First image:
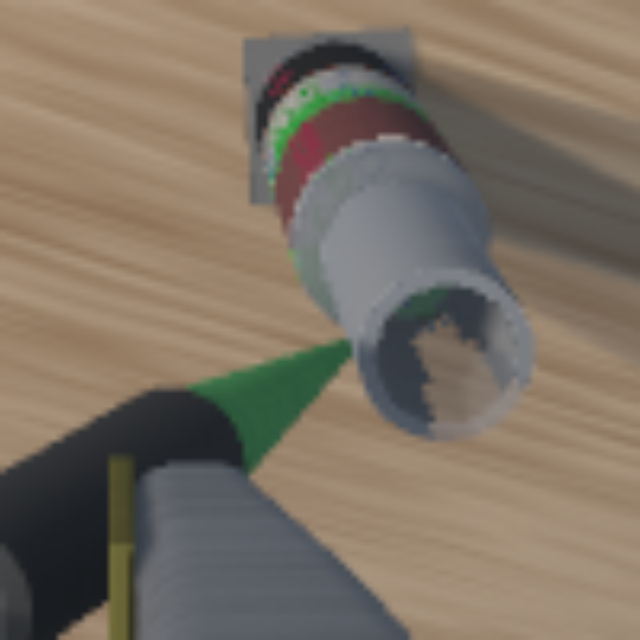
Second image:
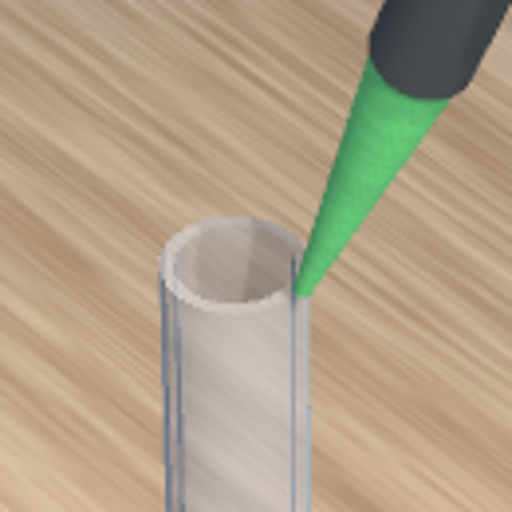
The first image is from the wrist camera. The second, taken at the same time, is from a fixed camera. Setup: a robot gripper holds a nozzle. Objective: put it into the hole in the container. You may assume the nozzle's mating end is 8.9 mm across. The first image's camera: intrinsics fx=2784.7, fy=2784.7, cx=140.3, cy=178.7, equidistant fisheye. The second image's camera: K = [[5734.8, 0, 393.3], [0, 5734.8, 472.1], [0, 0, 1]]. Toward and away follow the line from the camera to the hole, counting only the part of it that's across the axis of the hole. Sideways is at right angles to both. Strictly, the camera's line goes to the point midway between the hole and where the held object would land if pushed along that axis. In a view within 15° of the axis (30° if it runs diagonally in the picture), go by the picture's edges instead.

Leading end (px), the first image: [342, 350]
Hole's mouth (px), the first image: [446, 355]
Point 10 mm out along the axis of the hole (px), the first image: [461, 386]
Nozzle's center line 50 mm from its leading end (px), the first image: [110, 500]
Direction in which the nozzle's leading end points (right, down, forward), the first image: [0.36, -0.13, 0.92]
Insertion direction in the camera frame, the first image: [-0.01, -0.18, 0.98]
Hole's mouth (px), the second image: [234, 264]
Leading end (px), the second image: [302, 290]
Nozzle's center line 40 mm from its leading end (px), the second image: [426, 44]
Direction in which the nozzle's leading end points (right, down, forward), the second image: [-0.29, 0.52, 0.80]
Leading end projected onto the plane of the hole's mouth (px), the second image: [302, 303]
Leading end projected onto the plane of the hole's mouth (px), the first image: [341, 345]
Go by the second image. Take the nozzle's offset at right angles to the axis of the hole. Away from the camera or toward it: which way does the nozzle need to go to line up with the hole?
away
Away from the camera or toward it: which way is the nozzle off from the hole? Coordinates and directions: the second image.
toward
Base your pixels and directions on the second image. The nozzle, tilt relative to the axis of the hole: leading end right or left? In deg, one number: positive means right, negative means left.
-16
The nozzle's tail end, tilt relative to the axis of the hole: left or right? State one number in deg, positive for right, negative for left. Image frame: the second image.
16
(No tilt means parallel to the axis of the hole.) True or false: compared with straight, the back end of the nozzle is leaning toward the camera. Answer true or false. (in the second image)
true
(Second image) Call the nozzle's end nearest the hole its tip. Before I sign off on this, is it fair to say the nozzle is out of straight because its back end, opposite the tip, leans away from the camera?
No
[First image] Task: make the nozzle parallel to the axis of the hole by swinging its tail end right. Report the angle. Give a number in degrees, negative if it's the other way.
19
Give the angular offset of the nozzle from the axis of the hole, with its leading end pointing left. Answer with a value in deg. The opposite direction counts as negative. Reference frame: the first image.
-19
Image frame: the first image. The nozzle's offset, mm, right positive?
-8 mm
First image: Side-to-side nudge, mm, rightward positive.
8 mm
